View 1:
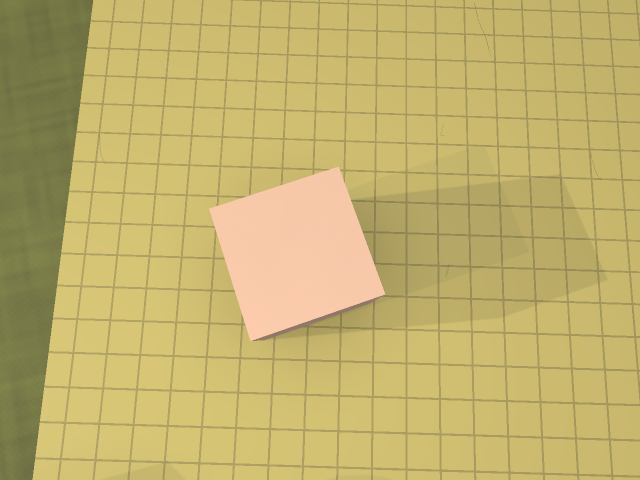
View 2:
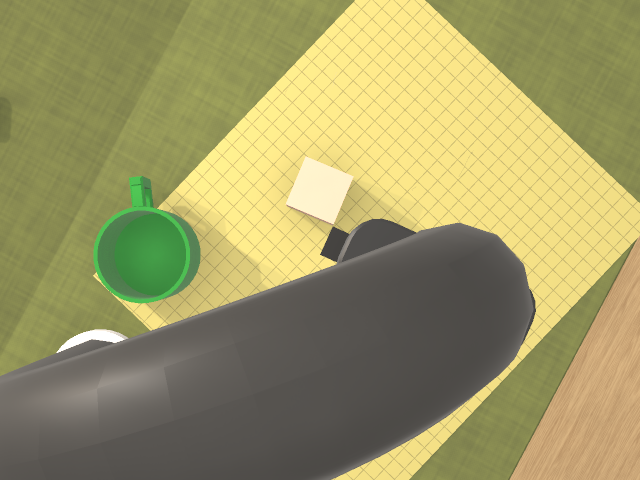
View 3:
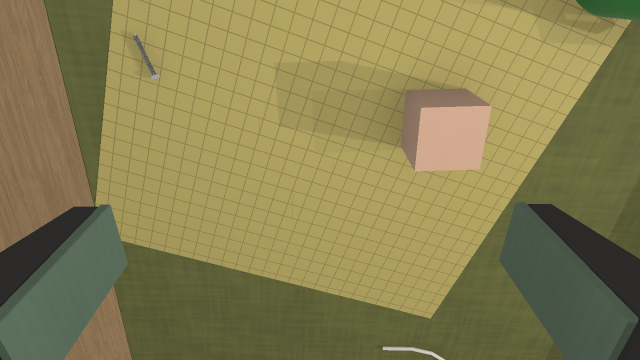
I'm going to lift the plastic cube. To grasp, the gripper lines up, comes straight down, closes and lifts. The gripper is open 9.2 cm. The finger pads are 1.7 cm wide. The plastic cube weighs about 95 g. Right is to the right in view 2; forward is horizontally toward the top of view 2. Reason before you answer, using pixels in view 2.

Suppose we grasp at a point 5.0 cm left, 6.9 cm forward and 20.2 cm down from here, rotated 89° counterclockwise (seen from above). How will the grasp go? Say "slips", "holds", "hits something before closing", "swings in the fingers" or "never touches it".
Open fingertips: [319, 246] and [361, 158]
Their height above the table: 1.4 cm
Way in: clear.
The fingers overlap it by 3.4 cm from their tips.
Width at the pads: 4.6 cm
Once gripped, the pads press on it head-on.
Weight: about 95 g
Center of mass: [319, 191], 2.1 cm horizontally from the middle of where it's gripped
The pads can hold that.
Answer: holds
